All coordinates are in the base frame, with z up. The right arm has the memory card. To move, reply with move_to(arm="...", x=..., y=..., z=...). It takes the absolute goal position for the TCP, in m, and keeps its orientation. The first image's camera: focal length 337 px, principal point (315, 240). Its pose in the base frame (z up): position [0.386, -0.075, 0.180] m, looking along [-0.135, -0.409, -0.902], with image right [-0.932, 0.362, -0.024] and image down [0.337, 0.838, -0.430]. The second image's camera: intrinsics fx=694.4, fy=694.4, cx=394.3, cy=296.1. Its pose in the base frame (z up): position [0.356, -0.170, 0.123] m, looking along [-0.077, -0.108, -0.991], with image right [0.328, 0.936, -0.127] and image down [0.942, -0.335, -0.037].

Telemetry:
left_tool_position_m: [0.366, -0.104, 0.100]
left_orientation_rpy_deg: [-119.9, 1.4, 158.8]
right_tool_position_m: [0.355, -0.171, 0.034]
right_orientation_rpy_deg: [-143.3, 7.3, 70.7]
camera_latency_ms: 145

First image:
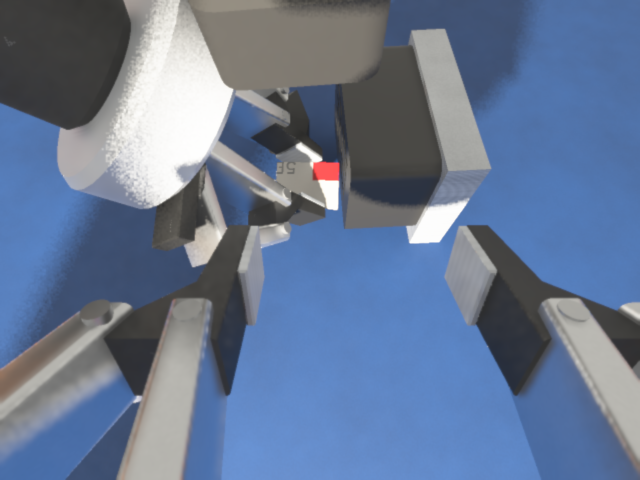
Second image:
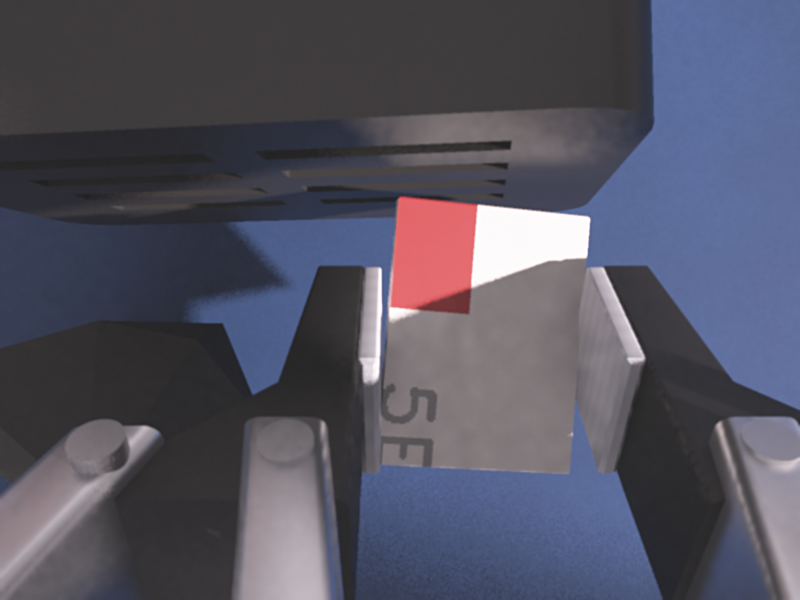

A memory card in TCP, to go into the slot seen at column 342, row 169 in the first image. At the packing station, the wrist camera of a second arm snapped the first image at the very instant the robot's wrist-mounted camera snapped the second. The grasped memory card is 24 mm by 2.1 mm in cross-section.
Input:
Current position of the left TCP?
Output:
[0.366, -0.104, 0.100]
